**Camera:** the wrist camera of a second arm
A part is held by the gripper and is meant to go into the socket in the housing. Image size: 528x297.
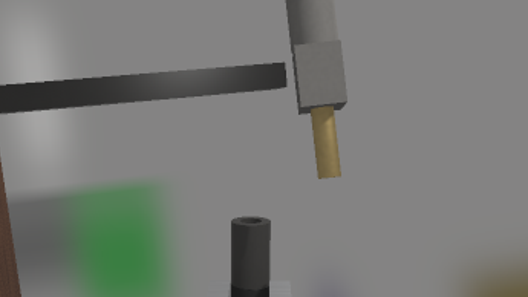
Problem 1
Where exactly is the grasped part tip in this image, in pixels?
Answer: (329, 177)
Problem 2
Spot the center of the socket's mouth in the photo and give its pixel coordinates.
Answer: (250, 220)
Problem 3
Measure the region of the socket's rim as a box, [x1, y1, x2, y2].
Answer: [239, 218, 261, 223]
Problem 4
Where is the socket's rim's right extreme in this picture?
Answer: (261, 221)
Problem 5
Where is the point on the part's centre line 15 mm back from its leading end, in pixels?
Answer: (319, 85)
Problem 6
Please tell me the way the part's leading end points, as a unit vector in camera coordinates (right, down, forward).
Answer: [0.11, 0.99, -0.01]
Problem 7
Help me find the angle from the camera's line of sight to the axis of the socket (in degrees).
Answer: 77
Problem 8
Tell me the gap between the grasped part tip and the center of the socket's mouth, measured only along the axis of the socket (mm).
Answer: 10.8
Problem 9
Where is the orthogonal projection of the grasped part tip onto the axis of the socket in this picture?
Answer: (251, 164)
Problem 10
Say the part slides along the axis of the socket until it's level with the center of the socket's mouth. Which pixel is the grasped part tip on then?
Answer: (327, 242)
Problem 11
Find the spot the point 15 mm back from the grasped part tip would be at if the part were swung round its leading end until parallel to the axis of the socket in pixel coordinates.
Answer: (332, 83)
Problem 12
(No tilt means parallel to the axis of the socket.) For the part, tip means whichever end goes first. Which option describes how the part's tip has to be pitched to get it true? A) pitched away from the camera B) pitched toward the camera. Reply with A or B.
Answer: A
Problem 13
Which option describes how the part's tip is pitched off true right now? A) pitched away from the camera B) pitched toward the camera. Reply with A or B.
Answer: B
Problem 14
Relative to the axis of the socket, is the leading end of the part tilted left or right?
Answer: right
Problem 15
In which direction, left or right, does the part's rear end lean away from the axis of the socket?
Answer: left
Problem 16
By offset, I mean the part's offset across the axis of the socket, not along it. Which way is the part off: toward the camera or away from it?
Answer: Toward the camera, 14.6 mm.
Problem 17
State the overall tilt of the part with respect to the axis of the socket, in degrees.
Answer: 12
